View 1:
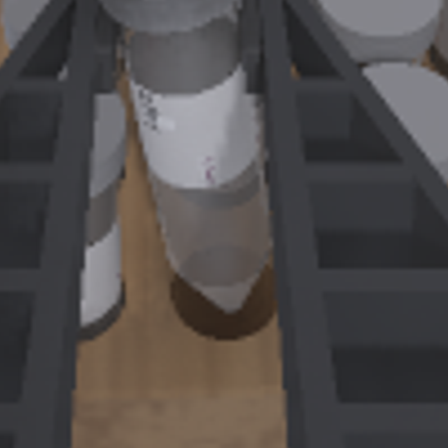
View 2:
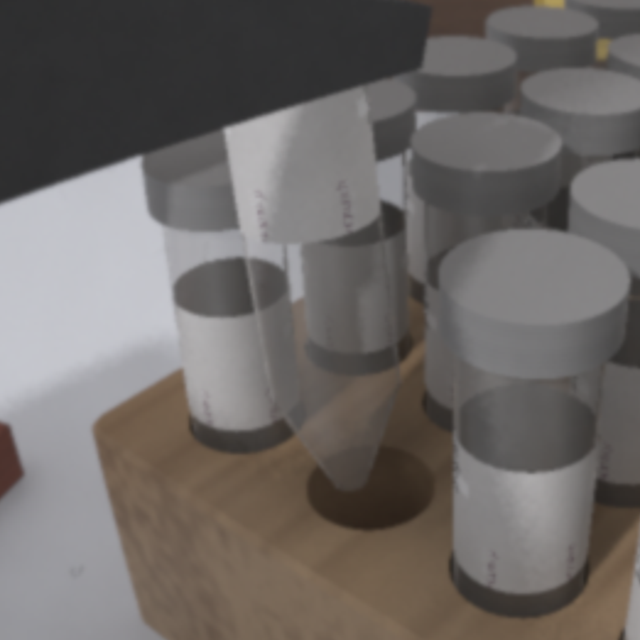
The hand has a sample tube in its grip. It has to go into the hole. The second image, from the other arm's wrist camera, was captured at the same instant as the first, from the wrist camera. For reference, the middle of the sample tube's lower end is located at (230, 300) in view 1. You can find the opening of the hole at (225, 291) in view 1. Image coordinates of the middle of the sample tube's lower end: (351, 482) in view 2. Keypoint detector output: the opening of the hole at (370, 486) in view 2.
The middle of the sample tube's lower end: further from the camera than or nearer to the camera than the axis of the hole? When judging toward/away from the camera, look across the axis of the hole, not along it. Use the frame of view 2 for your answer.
nearer
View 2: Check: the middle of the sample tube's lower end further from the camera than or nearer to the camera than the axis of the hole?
nearer
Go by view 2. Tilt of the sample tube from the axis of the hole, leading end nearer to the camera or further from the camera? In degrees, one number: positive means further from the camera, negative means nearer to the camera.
-6
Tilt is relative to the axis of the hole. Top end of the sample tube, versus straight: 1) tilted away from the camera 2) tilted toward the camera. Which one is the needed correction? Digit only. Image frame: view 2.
2
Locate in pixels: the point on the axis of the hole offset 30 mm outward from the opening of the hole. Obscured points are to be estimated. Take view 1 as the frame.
(229, 159)
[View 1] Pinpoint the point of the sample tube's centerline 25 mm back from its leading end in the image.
(209, 187)
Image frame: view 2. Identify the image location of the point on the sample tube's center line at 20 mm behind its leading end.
(327, 334)
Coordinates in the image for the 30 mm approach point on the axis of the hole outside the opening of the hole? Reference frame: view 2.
(359, 276)
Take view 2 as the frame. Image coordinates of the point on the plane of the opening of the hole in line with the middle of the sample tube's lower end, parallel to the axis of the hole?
(352, 504)
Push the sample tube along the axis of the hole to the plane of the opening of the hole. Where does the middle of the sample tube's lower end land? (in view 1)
(229, 314)
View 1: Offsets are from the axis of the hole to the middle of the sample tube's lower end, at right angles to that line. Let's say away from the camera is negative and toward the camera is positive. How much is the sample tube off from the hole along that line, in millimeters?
+3.8 mm
